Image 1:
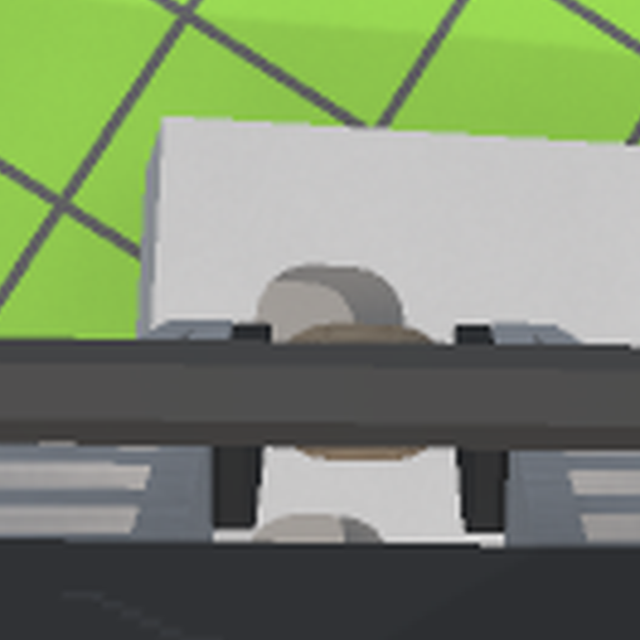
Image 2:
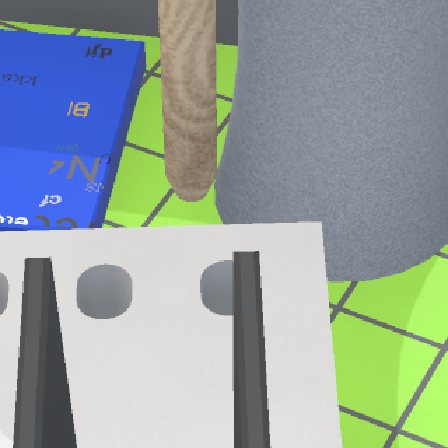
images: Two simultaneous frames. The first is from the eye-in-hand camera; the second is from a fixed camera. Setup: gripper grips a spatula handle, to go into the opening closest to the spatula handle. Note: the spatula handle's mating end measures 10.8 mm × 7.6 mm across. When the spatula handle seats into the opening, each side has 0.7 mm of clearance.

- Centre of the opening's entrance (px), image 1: (330, 321)
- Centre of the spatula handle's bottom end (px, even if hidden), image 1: (361, 391)
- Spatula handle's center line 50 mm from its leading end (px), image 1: (361, 392)
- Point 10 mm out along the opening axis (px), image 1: (344, 318)
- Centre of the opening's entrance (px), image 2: (228, 287)
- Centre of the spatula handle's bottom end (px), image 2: (191, 188)
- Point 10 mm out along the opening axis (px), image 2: (228, 243)
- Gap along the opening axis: 21.7 mm
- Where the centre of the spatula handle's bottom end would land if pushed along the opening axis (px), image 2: (194, 289)
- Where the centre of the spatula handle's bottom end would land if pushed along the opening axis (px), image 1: (329, 388)

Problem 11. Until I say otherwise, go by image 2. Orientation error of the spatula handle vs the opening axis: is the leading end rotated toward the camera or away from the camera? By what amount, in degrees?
Toward, 7 degrees

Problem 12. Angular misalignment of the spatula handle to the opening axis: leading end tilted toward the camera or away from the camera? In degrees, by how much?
Toward, 7 degrees

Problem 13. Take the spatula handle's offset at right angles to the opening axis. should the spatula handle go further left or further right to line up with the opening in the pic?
further right

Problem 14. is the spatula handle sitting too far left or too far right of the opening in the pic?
too far left

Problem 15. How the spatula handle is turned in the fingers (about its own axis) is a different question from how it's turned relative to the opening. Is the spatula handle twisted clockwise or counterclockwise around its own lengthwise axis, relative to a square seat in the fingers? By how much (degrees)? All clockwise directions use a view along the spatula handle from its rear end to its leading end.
0 degrees

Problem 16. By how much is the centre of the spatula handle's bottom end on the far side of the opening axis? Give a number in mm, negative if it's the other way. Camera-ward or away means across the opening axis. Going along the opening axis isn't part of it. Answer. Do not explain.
-0.2

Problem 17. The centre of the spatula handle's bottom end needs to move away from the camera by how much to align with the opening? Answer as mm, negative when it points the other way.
0.2

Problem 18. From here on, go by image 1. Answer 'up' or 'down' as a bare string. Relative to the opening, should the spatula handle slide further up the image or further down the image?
up

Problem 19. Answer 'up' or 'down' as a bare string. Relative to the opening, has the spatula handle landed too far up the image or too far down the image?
down
